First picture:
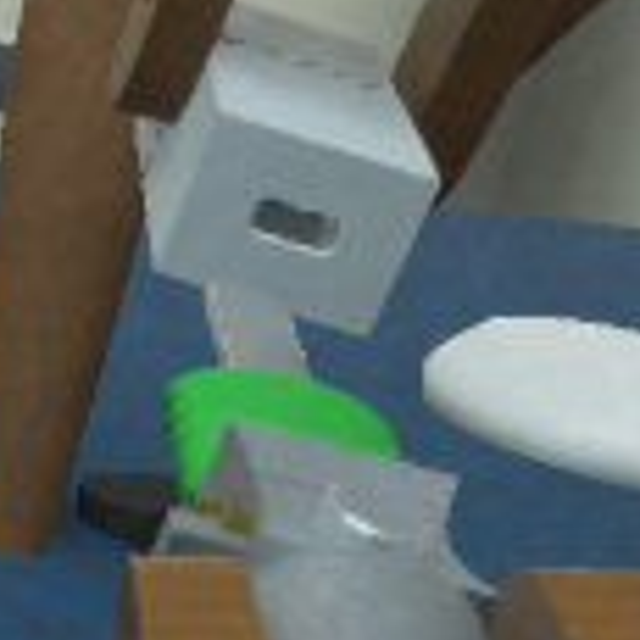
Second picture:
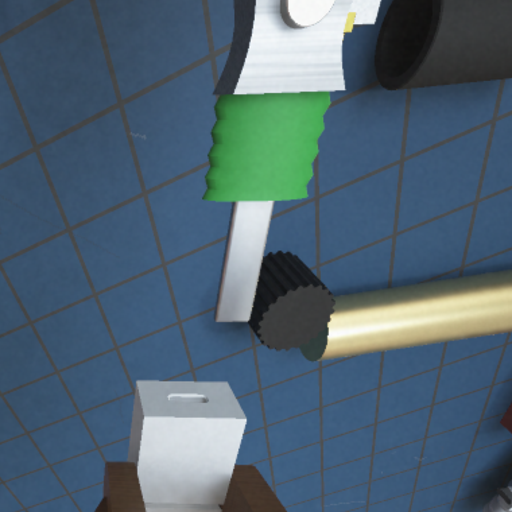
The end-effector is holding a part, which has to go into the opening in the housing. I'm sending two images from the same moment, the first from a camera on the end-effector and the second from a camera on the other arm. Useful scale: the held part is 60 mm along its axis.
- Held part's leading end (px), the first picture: [244, 300]
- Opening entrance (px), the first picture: [295, 227]
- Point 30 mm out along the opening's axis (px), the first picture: [363, 450]
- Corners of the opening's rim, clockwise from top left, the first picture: [261, 199], [343, 225], [329, 255], [247, 229]
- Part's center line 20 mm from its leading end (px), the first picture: [292, 467]
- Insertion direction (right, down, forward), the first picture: [0.07, -0.50, 0.87]
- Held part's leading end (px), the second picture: [231, 319]
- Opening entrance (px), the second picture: [188, 398]
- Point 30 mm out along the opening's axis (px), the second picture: [230, 173]
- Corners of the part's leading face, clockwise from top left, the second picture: [212, 318], [247, 317], [250, 321], [215, 322]
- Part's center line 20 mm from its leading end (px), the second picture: [262, 152]
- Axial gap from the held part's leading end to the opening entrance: 12.0 mm
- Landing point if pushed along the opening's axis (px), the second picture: [214, 395]
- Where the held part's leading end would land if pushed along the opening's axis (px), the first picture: [226, 222]

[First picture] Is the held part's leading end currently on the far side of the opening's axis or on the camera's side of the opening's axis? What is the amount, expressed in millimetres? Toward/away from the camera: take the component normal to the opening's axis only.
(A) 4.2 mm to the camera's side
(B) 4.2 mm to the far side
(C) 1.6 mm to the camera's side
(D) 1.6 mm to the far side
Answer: C

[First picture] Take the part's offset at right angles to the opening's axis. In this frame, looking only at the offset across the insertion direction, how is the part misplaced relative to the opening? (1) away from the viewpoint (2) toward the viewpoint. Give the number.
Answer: 2

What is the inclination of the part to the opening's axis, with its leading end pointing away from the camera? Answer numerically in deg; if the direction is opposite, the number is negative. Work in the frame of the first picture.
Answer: -1

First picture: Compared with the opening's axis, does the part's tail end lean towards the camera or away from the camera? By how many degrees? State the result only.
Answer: 1° away

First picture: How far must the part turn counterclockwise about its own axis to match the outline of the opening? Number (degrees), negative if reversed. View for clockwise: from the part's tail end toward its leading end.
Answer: -2

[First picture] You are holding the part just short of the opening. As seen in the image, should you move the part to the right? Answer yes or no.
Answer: Yes

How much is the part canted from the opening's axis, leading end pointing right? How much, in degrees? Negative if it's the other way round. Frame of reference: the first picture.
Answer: -1
